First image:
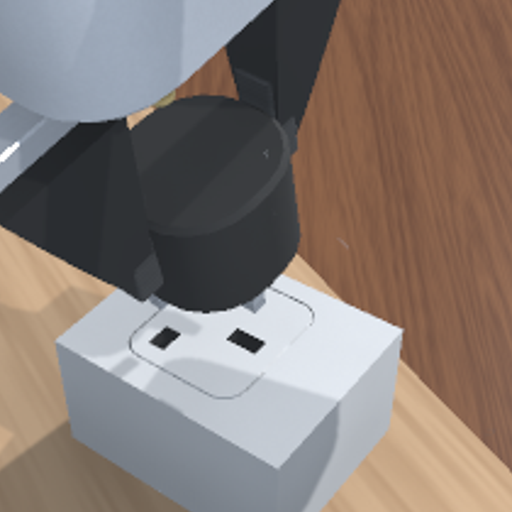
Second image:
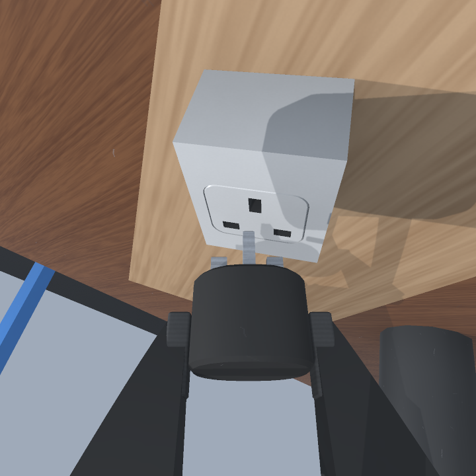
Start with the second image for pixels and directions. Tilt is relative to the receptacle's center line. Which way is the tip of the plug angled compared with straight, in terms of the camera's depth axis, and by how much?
Away from the camera, 3°
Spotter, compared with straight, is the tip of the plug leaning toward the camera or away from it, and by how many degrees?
Away from the camera, 3°
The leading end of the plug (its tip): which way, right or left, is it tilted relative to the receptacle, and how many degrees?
Left, 13°
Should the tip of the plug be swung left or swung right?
It should be swung right.
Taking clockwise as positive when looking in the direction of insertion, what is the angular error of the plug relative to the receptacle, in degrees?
5°
